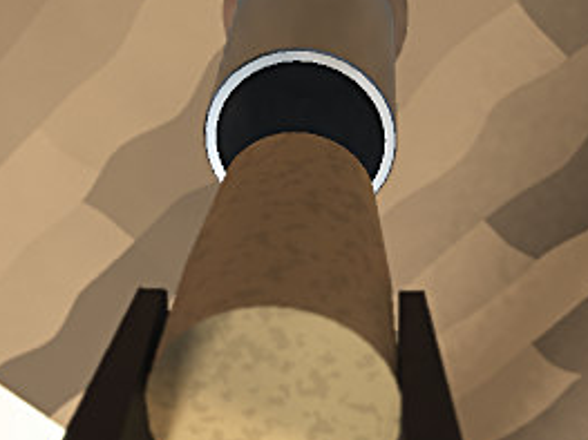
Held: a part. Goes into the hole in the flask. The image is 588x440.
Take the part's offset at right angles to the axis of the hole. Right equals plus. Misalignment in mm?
1 mm
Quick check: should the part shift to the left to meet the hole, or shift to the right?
It should shift to the left.
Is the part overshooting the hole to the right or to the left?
right
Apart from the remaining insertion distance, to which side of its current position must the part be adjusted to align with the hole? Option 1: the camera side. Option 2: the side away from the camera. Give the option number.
2
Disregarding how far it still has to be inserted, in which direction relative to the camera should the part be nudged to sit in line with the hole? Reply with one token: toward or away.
away
